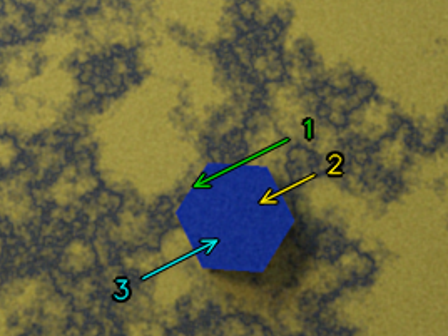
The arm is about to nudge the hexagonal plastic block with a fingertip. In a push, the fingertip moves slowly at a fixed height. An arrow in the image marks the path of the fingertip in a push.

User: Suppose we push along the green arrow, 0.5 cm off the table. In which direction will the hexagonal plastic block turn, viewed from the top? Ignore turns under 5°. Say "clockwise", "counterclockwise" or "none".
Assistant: counterclockwise
